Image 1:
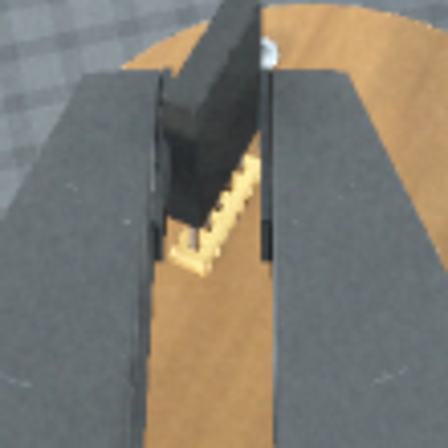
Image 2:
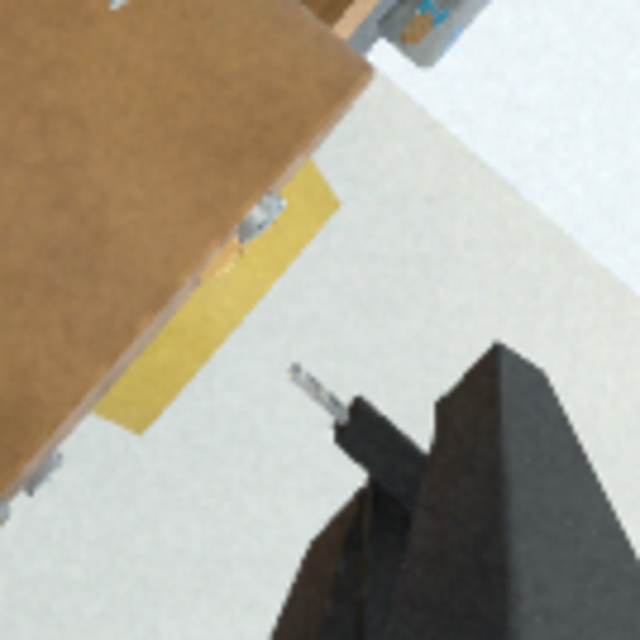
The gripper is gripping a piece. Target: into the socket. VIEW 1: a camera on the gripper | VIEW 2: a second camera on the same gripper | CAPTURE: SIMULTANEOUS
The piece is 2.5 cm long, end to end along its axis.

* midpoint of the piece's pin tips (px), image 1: (217, 204)
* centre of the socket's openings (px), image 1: (218, 205)
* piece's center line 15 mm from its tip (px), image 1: (215, 112)
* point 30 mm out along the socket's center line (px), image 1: (214, 23)
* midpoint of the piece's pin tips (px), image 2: (292, 369)
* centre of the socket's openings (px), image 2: (231, 265)
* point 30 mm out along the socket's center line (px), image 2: (500, 501)
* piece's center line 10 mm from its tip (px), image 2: (384, 450)
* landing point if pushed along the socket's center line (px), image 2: (205, 293)
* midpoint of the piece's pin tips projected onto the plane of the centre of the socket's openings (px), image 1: (219, 257)
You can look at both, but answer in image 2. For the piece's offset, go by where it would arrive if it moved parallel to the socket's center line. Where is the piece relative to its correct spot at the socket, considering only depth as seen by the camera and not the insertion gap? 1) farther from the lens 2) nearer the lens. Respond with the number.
2
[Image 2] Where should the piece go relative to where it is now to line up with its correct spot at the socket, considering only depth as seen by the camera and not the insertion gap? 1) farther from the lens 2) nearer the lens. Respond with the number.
1
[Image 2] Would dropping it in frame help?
No
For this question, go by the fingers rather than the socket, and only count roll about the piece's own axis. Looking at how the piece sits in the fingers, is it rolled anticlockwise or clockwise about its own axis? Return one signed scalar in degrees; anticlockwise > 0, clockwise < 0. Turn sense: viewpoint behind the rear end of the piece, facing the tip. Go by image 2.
-26
